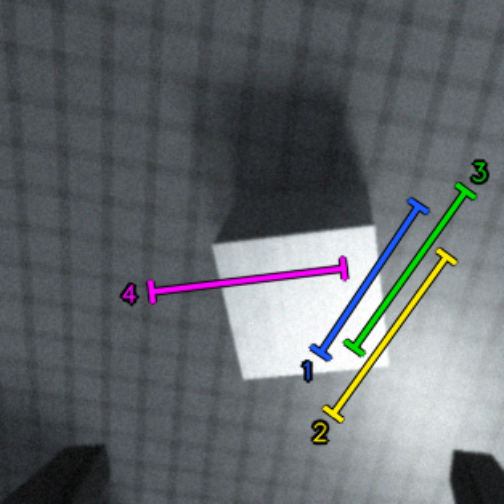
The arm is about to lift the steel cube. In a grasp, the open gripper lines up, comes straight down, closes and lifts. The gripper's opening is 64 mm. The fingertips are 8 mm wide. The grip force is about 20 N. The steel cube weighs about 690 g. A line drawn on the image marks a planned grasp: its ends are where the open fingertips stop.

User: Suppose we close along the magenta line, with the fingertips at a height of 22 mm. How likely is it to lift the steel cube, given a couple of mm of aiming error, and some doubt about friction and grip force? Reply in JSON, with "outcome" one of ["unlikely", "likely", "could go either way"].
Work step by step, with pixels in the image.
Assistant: Open fingertips: (151, 291) and (343, 268)
Way in: a finger hits the steel cube at (351, 309).
Answer: {"outcome": "unlikely"}
